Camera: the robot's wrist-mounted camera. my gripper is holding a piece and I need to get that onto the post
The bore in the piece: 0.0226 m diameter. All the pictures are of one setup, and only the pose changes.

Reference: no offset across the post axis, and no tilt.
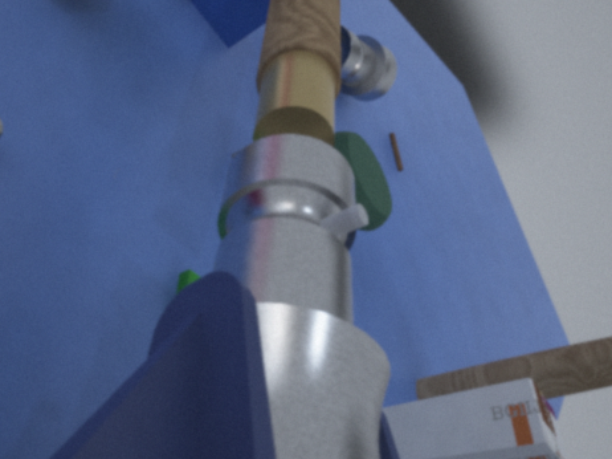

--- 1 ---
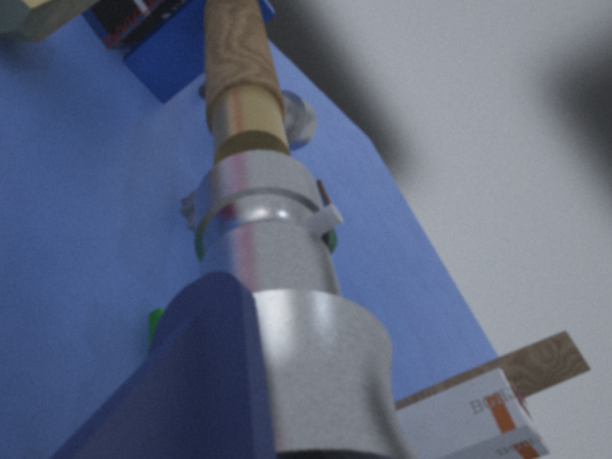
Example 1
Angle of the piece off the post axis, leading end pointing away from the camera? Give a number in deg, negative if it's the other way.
0
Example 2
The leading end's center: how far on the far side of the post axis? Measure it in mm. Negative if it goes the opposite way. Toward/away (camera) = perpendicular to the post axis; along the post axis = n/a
0

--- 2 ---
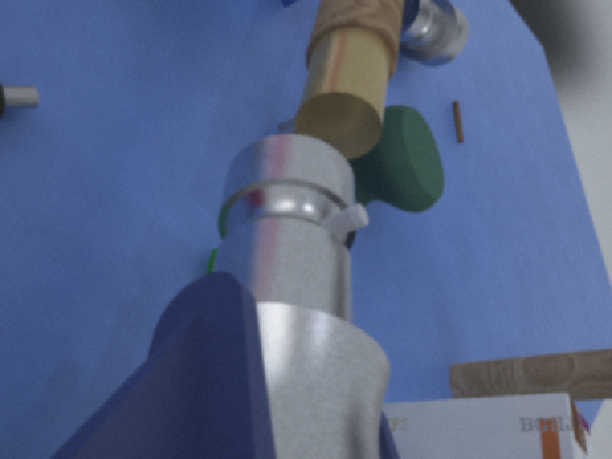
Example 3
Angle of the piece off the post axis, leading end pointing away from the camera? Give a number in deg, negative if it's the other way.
6
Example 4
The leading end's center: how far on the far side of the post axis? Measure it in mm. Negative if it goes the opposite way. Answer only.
6

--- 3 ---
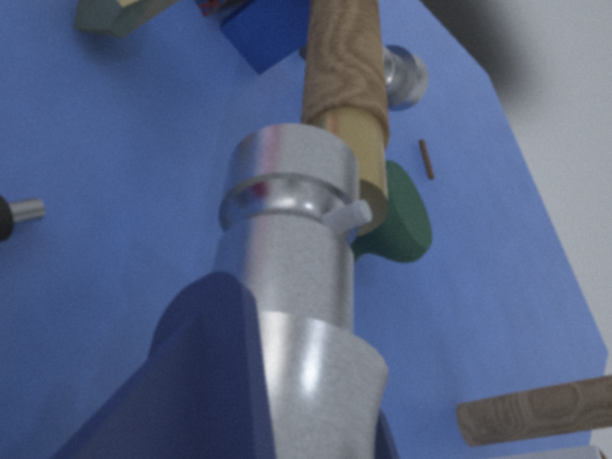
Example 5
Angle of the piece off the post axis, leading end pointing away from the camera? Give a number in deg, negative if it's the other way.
-3
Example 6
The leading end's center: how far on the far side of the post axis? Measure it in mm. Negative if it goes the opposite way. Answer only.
-12

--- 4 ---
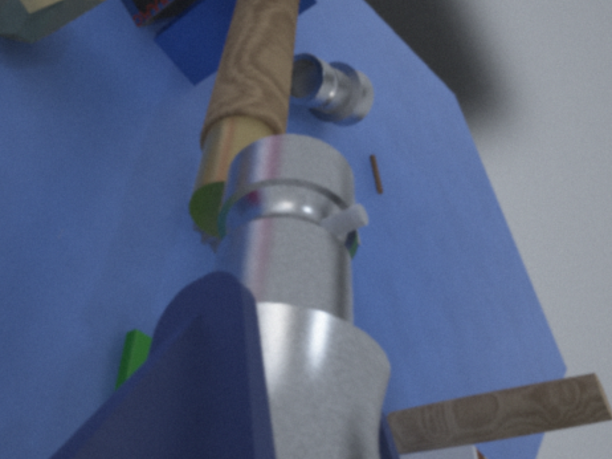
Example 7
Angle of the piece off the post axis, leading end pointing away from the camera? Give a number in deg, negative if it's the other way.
0
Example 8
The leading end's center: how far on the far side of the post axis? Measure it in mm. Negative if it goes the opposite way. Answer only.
-12

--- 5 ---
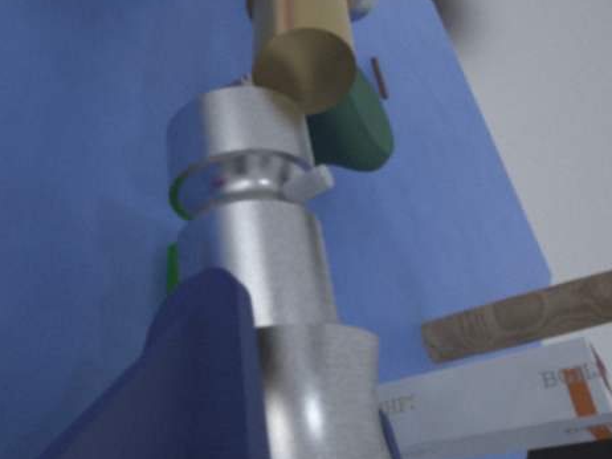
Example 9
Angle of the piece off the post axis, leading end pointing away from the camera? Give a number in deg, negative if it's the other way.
-9
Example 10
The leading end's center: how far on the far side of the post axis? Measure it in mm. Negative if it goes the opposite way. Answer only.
11

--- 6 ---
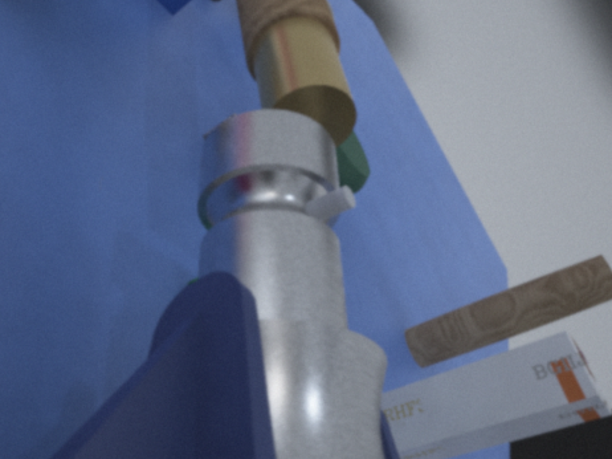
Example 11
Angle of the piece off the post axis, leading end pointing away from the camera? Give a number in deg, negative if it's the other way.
-3
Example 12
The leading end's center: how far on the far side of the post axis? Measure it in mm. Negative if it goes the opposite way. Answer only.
1

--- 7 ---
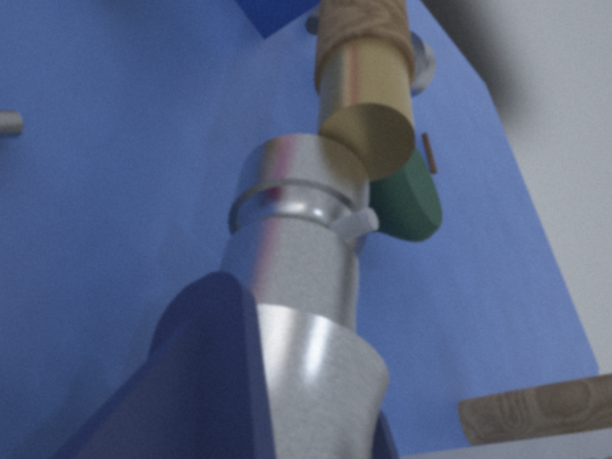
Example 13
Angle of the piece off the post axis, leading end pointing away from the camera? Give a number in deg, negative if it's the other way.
0
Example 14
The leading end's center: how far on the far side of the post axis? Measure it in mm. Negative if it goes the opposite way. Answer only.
11
